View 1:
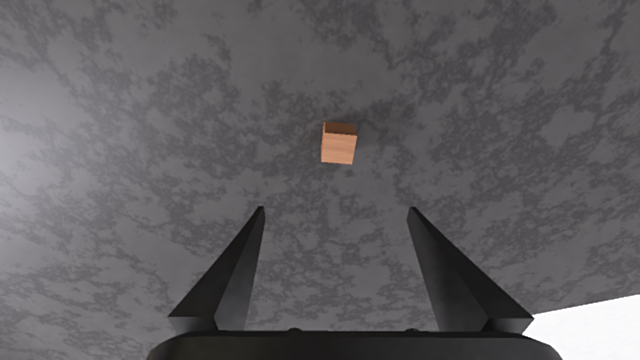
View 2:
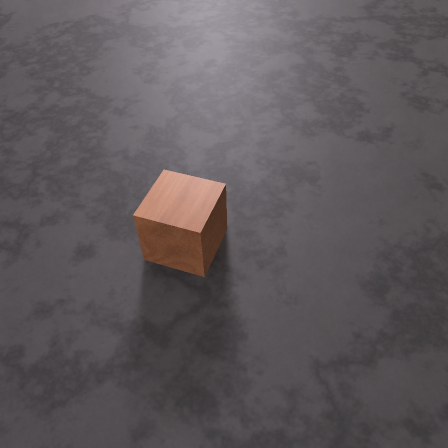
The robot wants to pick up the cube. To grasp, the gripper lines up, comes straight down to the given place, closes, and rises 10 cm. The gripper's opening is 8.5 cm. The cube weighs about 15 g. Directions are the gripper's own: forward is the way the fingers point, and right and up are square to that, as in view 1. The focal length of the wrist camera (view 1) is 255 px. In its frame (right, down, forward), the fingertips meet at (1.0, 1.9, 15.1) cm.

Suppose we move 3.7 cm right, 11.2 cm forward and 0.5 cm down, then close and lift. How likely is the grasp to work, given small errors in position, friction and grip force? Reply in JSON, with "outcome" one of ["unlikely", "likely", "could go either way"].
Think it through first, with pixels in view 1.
Open fingertips: (324, 141) and (412, 142)
Their height above the table: 1.5 cm
Way in: a finger hits the cube at (322, 152).
Answer: {"outcome": "unlikely"}

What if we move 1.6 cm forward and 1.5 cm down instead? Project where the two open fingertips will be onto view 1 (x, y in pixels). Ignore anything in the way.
(271, 213) and (396, 214)

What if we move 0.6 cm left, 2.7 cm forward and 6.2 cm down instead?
(271, 250) and (376, 250)

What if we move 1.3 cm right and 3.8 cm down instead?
(291, 255) and (417, 256)

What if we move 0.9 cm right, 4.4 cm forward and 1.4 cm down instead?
(288, 189) and (399, 190)
